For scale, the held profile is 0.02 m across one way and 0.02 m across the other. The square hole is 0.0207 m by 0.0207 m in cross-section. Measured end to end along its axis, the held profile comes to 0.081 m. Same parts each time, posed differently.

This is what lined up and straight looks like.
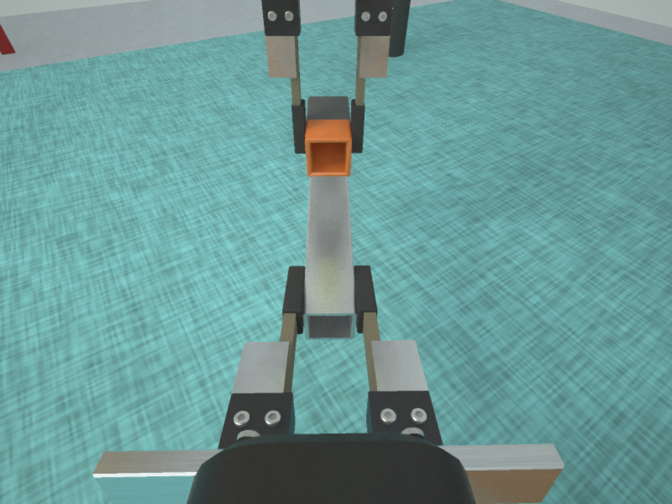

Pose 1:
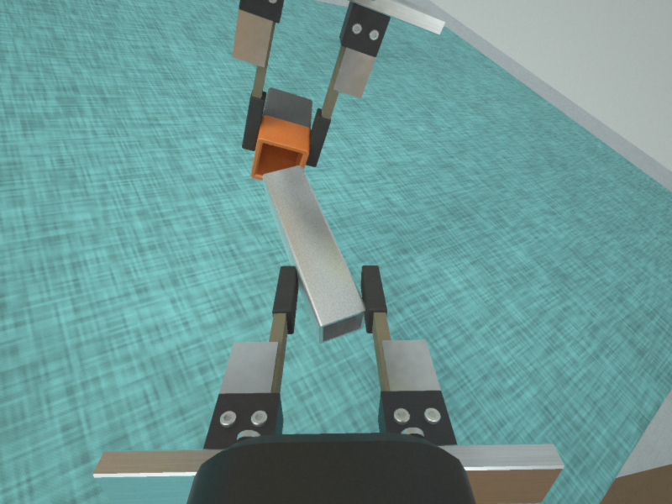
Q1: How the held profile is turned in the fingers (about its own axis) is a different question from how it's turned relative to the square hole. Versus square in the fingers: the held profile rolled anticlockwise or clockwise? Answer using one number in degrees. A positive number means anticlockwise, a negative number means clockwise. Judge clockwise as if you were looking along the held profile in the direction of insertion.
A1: -1

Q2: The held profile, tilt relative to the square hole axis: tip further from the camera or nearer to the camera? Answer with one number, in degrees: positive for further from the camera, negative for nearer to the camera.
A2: -2
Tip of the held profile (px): [284, 183]
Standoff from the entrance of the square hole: 12.8 mm
